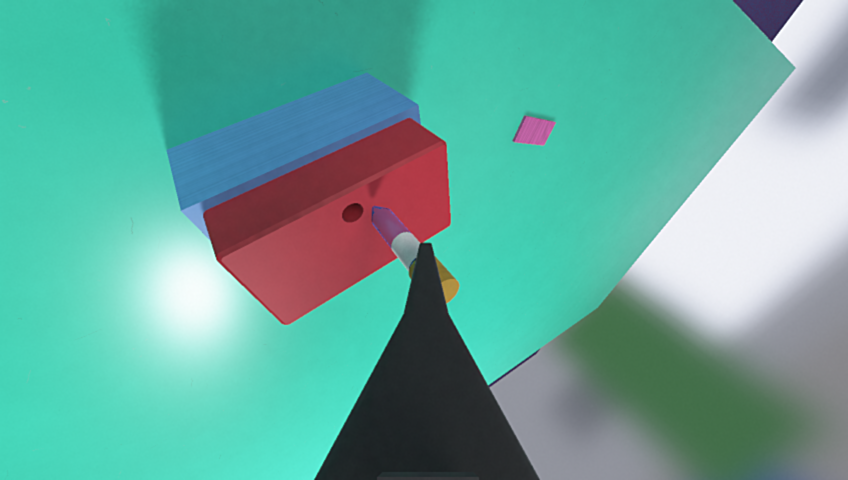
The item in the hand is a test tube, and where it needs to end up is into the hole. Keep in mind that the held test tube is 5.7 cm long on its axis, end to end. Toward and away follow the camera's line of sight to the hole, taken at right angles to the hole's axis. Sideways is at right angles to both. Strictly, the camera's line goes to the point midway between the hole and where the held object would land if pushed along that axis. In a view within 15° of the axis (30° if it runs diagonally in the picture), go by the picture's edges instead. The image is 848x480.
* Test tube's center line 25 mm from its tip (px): (399, 238)
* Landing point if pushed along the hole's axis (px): (370, 203)
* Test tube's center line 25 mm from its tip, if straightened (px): (404, 241)
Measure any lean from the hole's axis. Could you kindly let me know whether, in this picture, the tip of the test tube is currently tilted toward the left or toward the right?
The tip is tilted toward the right.
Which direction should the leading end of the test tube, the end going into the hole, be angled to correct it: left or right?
left
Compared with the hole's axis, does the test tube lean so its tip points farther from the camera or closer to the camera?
Farther
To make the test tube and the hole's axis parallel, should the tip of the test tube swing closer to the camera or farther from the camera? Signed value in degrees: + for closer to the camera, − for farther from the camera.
8
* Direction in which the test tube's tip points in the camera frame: [-0.50, -0.53, 0.68]
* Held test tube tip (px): (374, 208)
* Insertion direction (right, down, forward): [-0.57, -0.59, 0.57]
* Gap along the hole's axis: 3 mm
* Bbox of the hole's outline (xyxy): [341, 203, 363, 222]
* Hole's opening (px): (352, 213)
